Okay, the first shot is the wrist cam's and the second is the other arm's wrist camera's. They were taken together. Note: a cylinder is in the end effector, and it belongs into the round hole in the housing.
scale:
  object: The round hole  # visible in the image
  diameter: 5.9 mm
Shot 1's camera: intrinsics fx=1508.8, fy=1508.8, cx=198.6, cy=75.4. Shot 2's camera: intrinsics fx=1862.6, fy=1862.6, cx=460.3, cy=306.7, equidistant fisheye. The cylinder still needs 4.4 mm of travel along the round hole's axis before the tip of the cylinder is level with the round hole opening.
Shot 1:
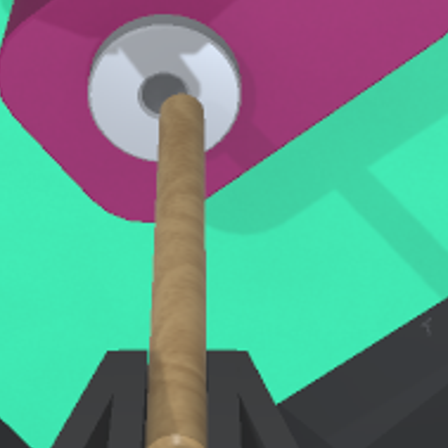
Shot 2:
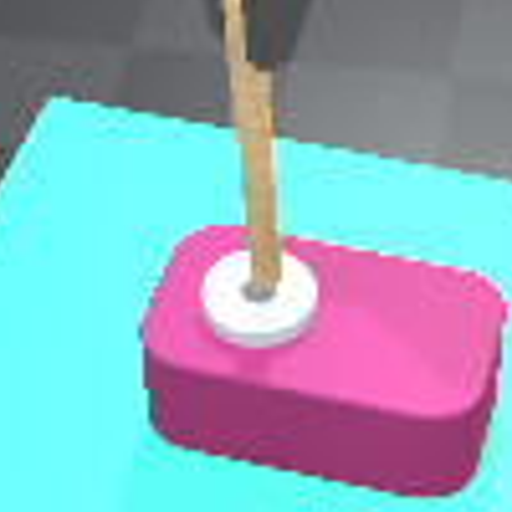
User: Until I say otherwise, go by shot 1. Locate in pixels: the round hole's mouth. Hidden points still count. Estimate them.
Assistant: (164, 96)

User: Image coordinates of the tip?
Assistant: (182, 111)

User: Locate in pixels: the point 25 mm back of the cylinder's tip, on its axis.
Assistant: (180, 221)

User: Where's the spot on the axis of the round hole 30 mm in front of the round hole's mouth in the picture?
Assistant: (158, 214)

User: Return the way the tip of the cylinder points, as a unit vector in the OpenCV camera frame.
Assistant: [0.00, -0.48, 0.88]

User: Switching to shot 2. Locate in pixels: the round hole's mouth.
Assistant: (259, 289)

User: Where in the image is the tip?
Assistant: (266, 279)

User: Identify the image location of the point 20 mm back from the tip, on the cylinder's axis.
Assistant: (259, 197)

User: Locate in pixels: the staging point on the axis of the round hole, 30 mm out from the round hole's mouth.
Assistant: (255, 160)

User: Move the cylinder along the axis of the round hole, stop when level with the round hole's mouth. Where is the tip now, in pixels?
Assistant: (267, 297)

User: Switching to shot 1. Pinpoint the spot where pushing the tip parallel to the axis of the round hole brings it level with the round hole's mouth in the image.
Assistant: (182, 96)

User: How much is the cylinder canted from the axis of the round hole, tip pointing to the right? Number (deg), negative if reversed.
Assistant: 0

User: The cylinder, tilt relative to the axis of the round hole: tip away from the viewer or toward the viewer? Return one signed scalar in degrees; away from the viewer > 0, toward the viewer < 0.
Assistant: -3

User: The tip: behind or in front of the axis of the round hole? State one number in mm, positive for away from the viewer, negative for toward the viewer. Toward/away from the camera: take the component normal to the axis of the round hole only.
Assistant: 0
